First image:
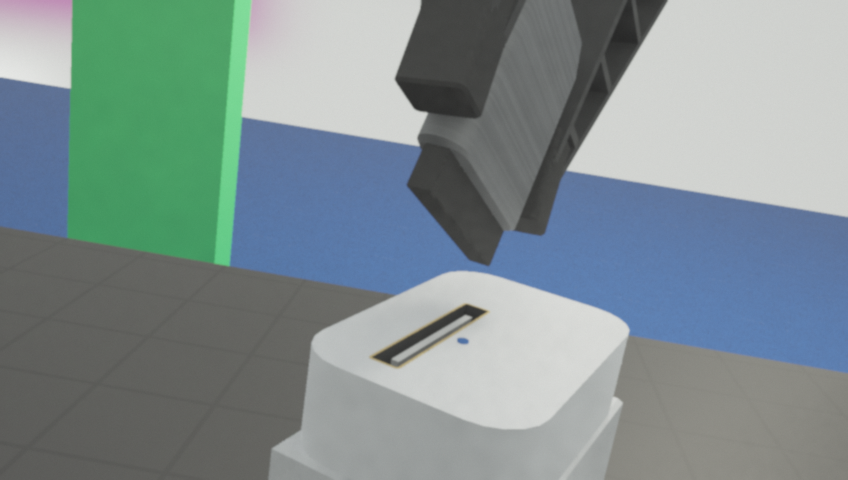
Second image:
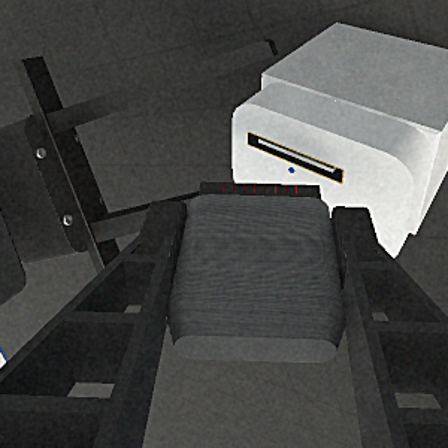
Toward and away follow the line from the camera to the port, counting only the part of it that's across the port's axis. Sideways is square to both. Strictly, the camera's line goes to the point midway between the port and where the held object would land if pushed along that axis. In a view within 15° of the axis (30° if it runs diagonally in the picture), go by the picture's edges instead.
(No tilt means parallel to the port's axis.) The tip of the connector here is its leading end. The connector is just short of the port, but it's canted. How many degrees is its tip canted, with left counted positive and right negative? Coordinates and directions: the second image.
+27°
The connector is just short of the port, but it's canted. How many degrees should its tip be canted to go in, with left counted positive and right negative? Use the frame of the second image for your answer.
-27°
